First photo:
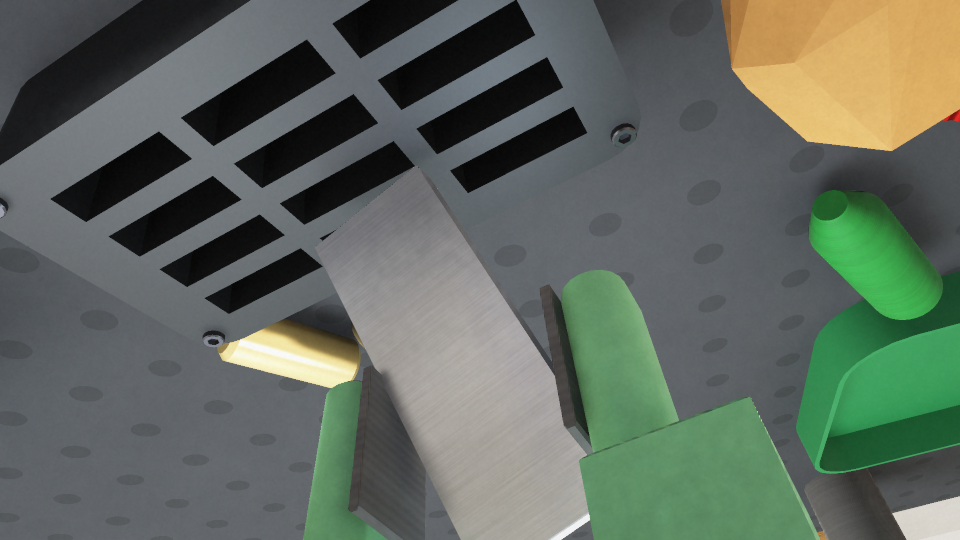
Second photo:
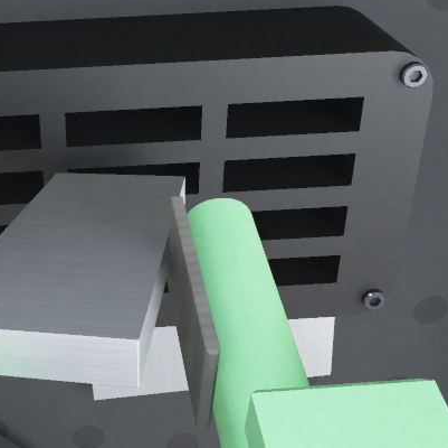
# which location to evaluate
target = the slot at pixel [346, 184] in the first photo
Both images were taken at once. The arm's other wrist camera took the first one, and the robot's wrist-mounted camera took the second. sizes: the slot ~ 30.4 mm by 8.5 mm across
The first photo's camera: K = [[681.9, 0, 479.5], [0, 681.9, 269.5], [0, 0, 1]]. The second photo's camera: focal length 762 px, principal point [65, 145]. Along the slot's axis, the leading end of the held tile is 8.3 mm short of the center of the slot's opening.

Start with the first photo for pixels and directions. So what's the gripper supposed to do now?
Swing the held tile's back end 20.1° left and 4.1° toward the camera, pivoting on its tip. Move the held tile 5.2 mm left. Then push it straight in.
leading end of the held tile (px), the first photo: [372, 212]
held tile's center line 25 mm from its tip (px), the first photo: [422, 299]
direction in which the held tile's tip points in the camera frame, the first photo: [-0.48, -0.73, 0.49]
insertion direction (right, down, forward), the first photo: [-0.15, -0.75, 0.64]
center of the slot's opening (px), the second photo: [133, 181]
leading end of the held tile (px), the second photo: [120, 188]
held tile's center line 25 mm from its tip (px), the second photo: [99, 224]
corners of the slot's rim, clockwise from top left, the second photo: [67, 169], [199, 161], [198, 193], [68, 201]
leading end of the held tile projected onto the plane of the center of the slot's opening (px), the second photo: [116, 170]
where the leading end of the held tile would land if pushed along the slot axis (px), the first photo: [370, 186]

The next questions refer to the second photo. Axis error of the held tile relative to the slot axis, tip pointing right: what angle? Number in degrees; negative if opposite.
+11.6
